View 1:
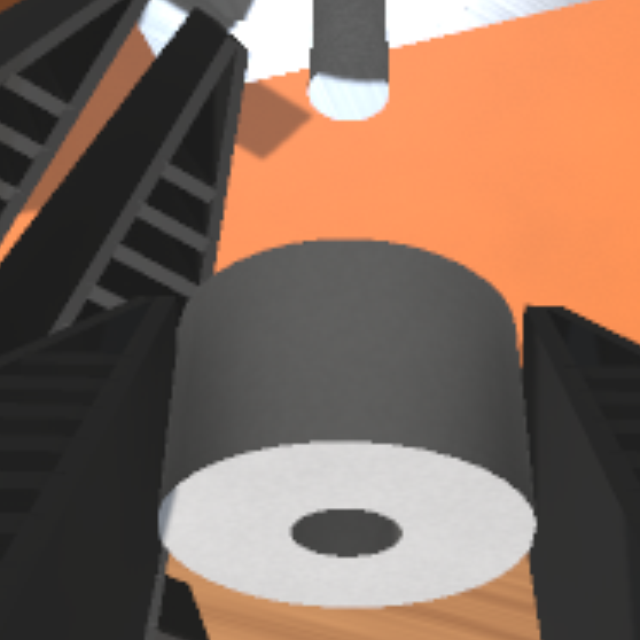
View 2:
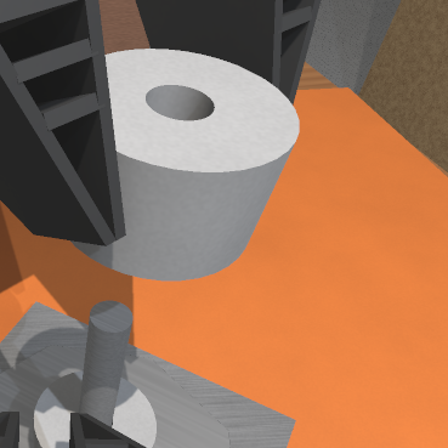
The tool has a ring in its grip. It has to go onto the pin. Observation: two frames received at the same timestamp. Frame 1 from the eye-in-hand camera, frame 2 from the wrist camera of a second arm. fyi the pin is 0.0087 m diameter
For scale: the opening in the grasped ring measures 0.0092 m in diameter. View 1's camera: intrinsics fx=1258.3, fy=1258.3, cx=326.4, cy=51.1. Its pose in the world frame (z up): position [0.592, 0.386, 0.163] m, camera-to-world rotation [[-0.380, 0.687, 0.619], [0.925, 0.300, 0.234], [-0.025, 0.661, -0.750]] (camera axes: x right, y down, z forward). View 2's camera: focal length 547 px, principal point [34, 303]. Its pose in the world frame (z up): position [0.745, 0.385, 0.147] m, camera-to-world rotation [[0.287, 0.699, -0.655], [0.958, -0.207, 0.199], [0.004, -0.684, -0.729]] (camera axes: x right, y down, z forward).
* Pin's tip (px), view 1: [348, 92]
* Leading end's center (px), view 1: [347, 337]
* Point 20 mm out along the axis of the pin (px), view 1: [345, 235]
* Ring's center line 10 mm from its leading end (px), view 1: [346, 436]
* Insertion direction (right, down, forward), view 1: [0.03, -0.66, 0.75]
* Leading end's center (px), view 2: [150, 210]
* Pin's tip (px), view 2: [111, 316]
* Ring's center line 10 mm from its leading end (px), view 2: [164, 157]
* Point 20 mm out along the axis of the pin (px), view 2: [123, 239]
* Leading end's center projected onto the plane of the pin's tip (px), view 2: [127, 327]
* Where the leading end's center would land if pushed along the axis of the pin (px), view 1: [351, 120]

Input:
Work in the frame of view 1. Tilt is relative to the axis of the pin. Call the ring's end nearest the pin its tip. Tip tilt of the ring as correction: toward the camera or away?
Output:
As correction, the tip should be tilted 3.7° away from the camera.

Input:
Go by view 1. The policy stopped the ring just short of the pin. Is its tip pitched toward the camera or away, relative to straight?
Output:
Its tip is pitched toward the camera.

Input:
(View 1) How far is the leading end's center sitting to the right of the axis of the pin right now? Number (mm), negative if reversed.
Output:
0.3

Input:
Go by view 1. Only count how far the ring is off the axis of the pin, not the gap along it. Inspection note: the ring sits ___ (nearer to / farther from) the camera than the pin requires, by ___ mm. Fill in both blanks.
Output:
Farther from, 4.3 mm
